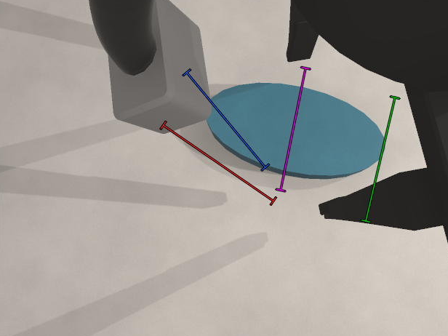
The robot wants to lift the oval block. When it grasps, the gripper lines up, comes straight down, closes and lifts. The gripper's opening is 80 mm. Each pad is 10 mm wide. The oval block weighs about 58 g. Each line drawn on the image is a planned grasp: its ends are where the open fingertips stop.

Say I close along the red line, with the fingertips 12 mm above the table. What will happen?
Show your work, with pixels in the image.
Open fingertips: [163, 125] and [273, 200]
Way in: clear.
Between the pads: nothing. They close 6 mm to the side of it.
Answer: The fingers miss it, and close on air.
